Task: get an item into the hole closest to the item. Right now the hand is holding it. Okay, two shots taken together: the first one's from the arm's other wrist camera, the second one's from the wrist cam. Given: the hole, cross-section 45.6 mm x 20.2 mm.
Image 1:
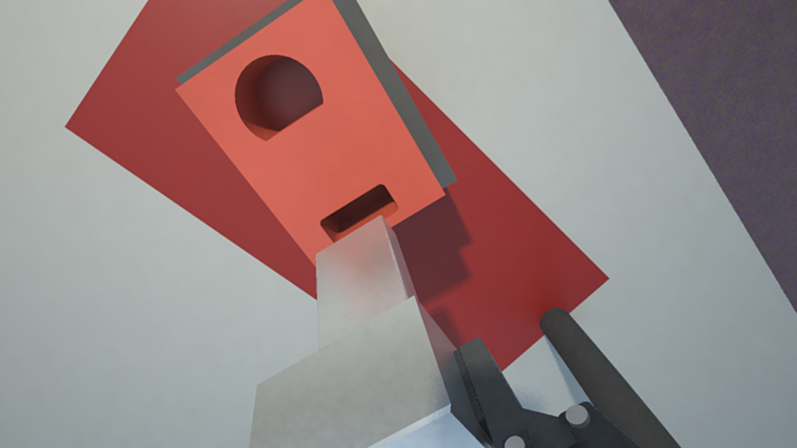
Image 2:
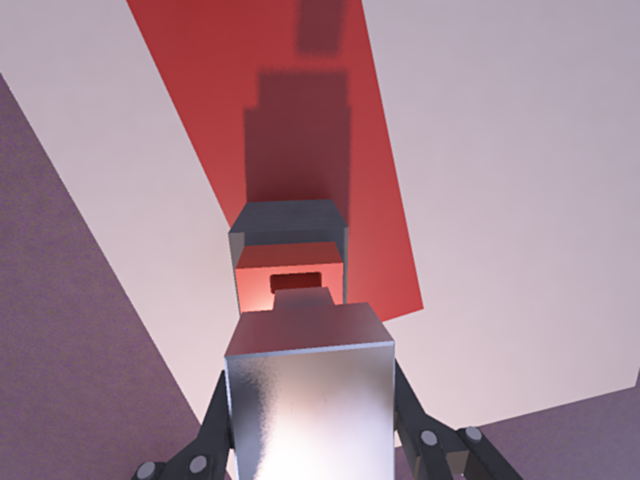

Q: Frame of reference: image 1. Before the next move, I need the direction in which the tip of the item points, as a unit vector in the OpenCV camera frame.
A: [-0.19, -0.51, 0.84]
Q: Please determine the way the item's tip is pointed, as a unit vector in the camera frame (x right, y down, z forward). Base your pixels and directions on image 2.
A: [-0.10, -0.16, 0.98]
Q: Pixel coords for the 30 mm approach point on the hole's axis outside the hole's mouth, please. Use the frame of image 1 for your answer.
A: (359, 235)
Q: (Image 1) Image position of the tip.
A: (356, 244)
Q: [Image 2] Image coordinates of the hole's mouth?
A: (296, 283)
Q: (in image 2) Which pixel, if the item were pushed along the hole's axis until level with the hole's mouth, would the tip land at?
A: (301, 279)
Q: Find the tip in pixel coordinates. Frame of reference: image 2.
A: (302, 298)
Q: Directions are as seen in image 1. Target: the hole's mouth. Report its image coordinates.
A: (359, 215)
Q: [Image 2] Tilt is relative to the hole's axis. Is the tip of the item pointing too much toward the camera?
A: No
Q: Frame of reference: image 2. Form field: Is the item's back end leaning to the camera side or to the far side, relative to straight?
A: The back end leans 12° to the camera side.
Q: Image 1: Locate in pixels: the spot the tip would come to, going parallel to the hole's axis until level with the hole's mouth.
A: (356, 224)
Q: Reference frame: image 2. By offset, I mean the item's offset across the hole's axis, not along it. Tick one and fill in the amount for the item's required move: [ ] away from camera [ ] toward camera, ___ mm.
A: Away from camera, 4 mm
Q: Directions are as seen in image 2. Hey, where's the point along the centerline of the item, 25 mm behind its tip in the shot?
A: (303, 311)
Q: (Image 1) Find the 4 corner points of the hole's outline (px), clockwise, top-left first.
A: (317, 222), (382, 182), (400, 209), (337, 247)
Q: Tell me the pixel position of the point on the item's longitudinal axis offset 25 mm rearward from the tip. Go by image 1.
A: (361, 274)
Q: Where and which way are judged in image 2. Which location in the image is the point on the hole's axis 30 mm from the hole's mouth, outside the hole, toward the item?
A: (296, 302)
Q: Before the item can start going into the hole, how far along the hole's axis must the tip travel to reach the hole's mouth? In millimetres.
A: 30 mm
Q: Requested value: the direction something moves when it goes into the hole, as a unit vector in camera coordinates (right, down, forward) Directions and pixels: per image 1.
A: [-0.09, -0.36, 0.93]
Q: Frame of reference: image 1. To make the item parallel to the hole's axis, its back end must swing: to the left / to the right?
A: Left
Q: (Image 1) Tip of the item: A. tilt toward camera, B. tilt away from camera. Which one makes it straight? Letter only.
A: B
